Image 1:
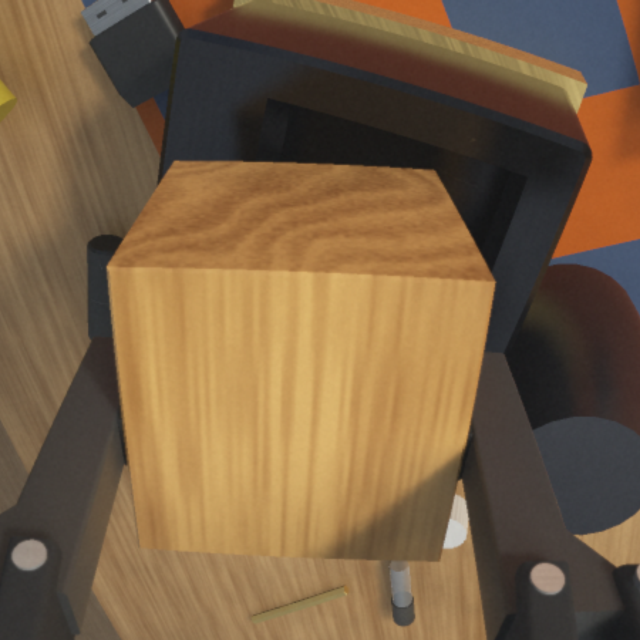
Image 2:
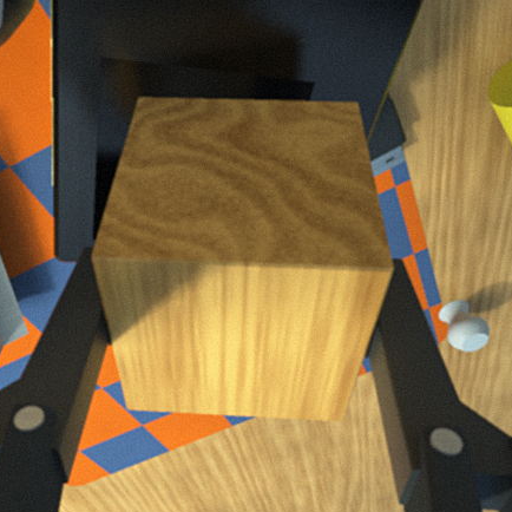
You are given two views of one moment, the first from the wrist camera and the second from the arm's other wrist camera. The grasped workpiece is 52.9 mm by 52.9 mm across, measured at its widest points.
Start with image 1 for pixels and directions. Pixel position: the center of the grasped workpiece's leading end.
(300,281)
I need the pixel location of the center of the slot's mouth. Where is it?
(364,250)
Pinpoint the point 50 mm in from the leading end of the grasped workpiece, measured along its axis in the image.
(295,411)
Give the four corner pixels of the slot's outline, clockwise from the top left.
(267,97), (528,177), (445,384), (226,314)
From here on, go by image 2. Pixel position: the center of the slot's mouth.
(195,166)
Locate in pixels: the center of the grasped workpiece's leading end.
(243,186)
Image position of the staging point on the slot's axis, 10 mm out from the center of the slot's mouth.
(200,185)
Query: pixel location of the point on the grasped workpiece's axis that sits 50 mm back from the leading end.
(237,328)
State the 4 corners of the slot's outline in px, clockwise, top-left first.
(100,56), (315,82), (265,248), (92,240)
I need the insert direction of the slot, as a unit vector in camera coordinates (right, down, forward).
[-0.15, -0.67, 0.73]
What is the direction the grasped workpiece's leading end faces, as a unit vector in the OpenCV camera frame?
[0.07, -0.73, 0.68]
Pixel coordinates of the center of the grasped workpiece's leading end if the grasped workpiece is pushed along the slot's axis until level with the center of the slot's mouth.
(233,158)
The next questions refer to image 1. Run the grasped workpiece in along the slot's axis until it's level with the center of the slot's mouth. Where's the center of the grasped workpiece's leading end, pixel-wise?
(316,250)
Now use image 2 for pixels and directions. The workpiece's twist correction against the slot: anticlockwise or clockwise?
The twist correction is clockwise.
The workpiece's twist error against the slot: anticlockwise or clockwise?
The twist error is anticlockwise.
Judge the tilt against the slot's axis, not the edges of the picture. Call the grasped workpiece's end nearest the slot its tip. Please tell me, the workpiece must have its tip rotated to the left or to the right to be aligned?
To the left.
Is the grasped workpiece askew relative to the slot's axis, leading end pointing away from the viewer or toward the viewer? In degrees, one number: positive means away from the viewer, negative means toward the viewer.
-2
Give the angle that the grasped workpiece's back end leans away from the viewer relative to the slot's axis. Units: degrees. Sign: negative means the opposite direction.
2
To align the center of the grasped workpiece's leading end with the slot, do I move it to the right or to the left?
left
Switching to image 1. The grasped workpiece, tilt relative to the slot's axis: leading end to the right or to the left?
left
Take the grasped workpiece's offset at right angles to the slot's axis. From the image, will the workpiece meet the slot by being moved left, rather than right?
No
